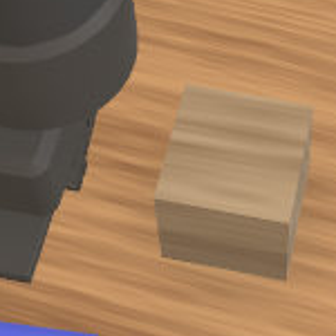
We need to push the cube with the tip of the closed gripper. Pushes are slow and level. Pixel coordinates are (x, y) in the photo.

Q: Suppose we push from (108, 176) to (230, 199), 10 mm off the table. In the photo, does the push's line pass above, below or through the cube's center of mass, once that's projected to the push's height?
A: Through it

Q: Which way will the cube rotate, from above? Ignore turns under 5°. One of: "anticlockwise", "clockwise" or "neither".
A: neither
